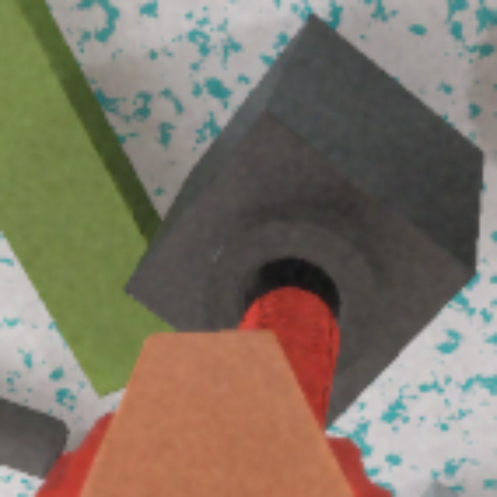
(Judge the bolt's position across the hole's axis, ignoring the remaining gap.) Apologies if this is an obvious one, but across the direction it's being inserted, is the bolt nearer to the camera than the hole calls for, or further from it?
nearer
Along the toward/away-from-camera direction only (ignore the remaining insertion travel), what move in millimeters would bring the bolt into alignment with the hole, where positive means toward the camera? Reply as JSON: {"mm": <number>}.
{"mm": -6}
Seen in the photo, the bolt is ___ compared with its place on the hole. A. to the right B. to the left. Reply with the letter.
A
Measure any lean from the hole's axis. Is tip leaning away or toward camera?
away
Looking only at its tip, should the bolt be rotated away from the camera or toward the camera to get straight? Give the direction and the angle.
Toward the camera, 11.5°
